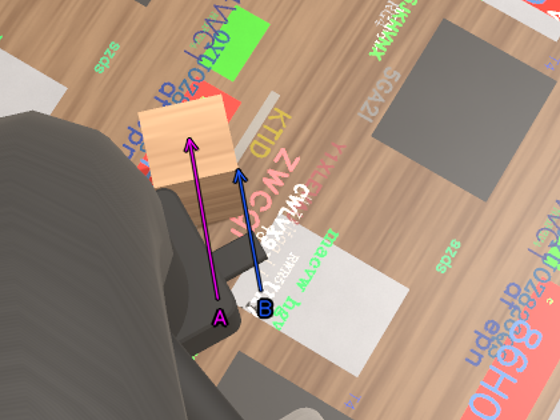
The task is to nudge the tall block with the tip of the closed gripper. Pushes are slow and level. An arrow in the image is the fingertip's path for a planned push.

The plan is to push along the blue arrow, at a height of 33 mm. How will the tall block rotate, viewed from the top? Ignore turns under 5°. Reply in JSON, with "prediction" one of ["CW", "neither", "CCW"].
{"prediction": "CCW"}
